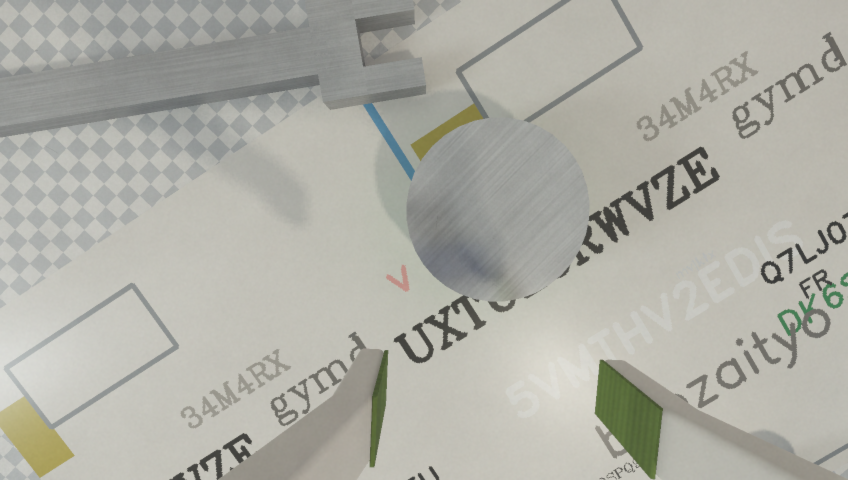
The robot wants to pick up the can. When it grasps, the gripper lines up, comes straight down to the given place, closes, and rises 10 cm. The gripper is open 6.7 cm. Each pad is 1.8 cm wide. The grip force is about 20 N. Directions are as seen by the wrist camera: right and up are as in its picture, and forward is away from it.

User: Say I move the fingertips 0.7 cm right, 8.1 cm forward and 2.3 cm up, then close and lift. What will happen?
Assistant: A finger hits the can on the way in.

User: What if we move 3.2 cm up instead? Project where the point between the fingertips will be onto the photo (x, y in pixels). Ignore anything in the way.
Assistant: (492, 283)

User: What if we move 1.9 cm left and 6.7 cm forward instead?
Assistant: (429, 328)

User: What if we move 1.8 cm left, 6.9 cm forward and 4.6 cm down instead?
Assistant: (431, 415)

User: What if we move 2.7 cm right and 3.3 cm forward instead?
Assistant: (541, 349)

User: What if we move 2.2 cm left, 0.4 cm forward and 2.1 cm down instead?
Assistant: (424, 440)

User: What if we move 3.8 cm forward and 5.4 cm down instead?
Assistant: (474, 470)

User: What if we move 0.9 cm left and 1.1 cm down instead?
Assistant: (465, 415)

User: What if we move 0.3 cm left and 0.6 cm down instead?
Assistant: (483, 401)
